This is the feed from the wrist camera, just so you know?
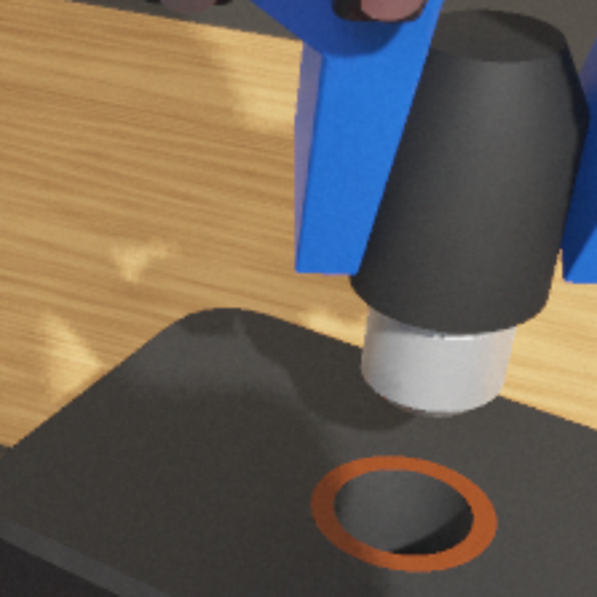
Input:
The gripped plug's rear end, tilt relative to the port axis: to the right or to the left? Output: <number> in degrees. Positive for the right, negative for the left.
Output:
0.0

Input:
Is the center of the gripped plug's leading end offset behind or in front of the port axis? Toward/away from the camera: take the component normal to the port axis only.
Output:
behind

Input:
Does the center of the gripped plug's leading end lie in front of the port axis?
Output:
no
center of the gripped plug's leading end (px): [428, 388]
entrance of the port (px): [403, 511]
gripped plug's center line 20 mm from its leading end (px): [456, 231]
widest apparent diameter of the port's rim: 141 px
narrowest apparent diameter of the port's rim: 85 px
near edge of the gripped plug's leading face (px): [423, 415]
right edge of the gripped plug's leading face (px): [478, 396]
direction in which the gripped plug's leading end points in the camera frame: [0.00, 0.77, 0.64]
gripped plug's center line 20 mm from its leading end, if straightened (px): [456, 231]
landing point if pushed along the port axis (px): [411, 482]
